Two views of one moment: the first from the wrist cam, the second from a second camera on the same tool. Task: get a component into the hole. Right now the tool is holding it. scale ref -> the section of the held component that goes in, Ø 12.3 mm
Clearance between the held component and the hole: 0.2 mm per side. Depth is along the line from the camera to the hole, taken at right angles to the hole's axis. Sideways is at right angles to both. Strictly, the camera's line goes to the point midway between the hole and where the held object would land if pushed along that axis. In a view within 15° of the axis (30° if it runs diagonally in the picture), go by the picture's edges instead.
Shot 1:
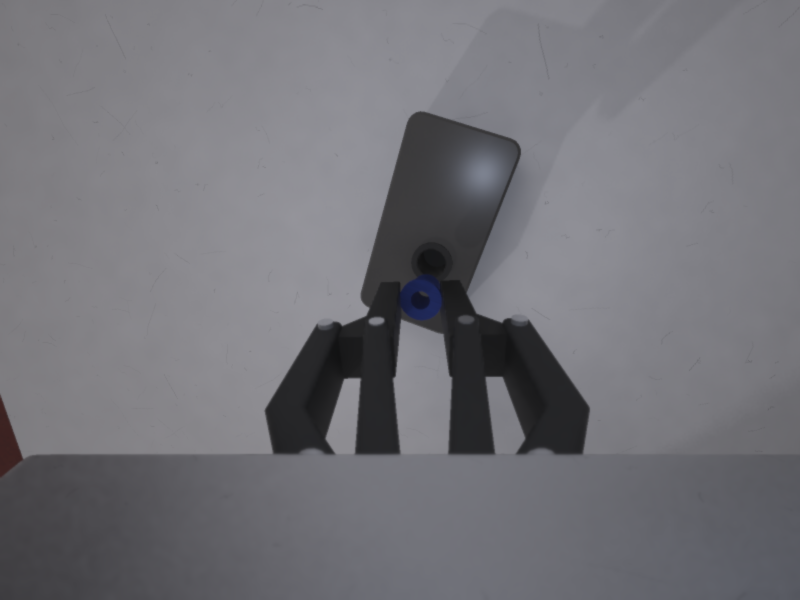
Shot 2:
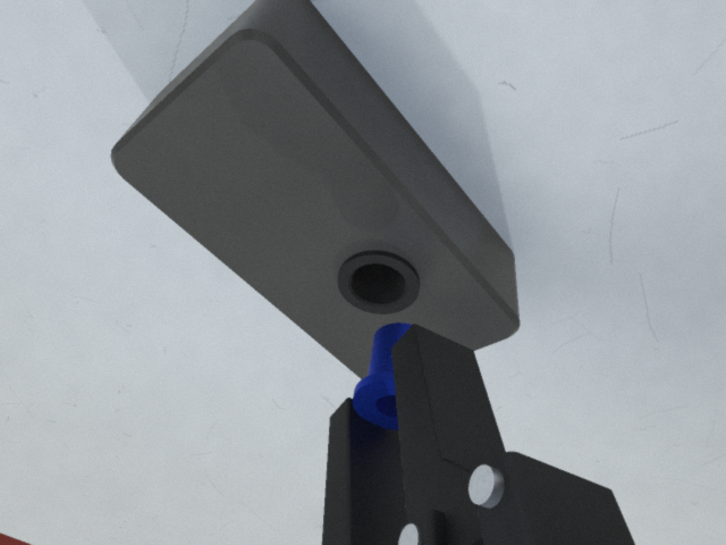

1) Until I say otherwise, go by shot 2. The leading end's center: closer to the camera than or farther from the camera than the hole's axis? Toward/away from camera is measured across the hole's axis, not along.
farther
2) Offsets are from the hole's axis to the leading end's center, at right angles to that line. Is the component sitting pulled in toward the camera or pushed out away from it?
Pushed out away from the camera, 4.3 mm.
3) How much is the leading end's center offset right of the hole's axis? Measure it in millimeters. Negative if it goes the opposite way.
6.9
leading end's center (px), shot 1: (426, 288)
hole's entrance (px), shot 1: (431, 263)
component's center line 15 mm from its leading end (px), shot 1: (420, 299)
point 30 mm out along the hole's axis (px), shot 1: (420, 281)
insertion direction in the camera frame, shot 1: [0.21, -0.32, 0.92]
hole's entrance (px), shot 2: (378, 286)
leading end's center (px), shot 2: (401, 342)
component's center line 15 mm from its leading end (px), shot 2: (395, 400)
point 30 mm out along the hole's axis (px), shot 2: (359, 397)
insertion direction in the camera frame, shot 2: [0.14, -0.68, 0.72]
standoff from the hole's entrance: 11.5 mm
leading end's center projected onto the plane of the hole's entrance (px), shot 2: (406, 303)
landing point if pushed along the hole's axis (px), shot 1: (430, 280)
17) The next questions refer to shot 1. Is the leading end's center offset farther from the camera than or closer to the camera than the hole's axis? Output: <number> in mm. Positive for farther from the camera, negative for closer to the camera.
7.5
